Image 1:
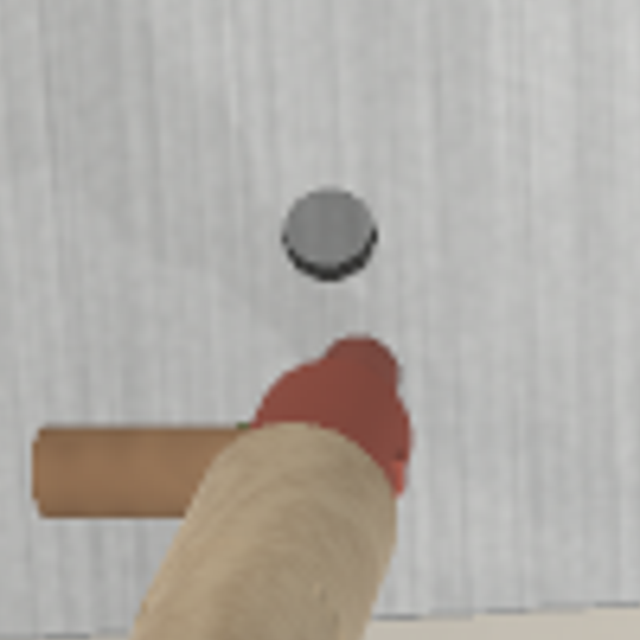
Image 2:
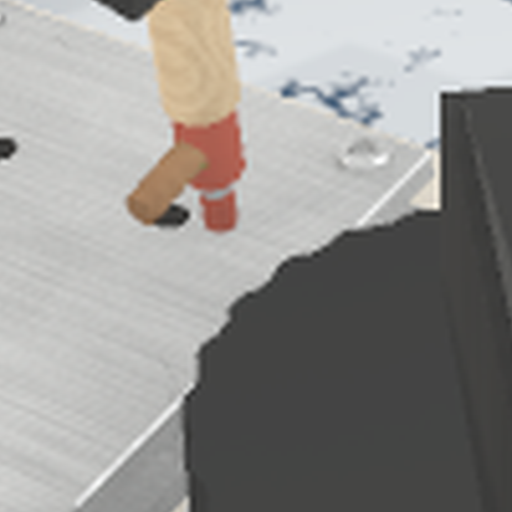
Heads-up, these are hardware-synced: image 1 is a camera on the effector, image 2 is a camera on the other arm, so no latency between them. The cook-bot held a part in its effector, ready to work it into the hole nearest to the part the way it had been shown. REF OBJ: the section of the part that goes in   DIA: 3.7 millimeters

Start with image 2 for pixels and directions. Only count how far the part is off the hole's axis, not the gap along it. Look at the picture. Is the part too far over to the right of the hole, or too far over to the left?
right
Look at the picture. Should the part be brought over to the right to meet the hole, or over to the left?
left
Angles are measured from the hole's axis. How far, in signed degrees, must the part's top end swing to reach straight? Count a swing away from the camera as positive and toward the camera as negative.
+10.5°
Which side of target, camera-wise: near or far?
Near.
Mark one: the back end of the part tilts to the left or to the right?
left
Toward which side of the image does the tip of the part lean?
Right
